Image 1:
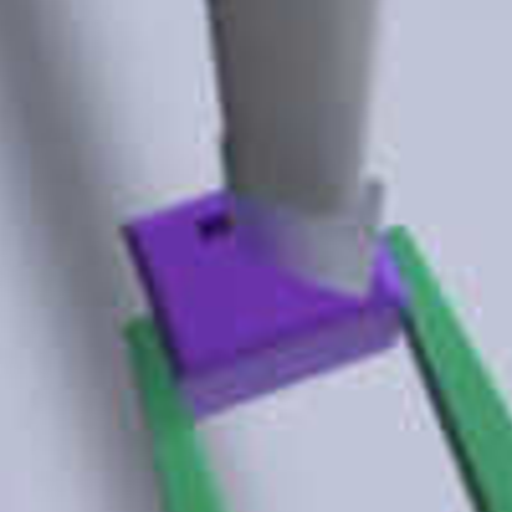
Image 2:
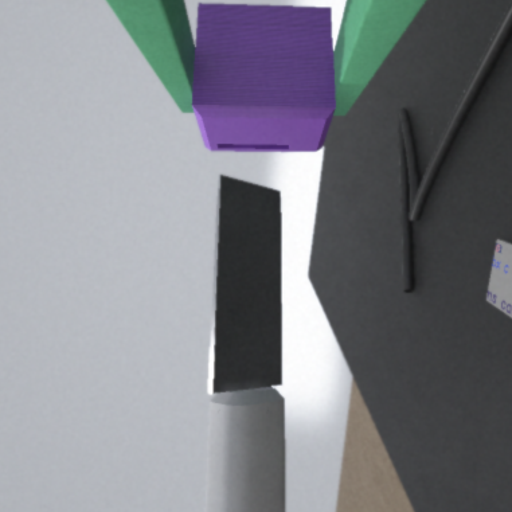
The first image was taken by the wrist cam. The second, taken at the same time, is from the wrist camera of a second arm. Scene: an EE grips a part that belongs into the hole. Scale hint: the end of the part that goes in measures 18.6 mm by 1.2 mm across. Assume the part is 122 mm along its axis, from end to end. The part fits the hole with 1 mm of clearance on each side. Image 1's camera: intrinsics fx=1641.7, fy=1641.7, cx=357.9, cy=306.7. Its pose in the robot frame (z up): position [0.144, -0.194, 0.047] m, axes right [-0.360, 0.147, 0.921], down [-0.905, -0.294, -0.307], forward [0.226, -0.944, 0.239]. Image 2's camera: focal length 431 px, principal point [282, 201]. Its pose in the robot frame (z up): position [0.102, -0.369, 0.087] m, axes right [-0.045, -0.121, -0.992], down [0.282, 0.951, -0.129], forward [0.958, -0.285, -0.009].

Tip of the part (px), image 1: [302, 277]
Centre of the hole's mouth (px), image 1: [264, 208]
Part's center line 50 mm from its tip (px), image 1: [301, 147]
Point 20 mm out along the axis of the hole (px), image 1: [261, 162]
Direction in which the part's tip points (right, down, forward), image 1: [-0.03, 0.25, 0.97]
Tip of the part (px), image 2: [251, 183]
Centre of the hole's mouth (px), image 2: [253, 146]
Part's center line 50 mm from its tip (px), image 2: [247, 411]
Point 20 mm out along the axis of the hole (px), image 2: [252, 214]
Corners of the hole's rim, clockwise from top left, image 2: [216, 143], [289, 144], [288, 149], [218, 148]
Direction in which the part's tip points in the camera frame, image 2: [0.00, -0.96, 0.28]
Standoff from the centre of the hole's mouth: 16.5 mm
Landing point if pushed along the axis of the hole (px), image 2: [252, 120]
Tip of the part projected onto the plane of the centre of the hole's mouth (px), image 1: [302, 308]

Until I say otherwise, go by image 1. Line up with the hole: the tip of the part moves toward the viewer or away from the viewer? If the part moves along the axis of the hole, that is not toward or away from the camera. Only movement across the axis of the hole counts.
Away

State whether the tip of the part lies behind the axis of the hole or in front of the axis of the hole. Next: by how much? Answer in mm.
In front, 15.3 mm

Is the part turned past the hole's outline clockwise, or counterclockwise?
clockwise

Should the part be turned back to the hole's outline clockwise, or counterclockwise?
counterclockwise

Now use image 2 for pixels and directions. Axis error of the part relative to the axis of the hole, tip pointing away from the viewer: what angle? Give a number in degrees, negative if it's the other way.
0.0

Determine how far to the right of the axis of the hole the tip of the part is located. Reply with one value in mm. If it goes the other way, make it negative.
-0.3
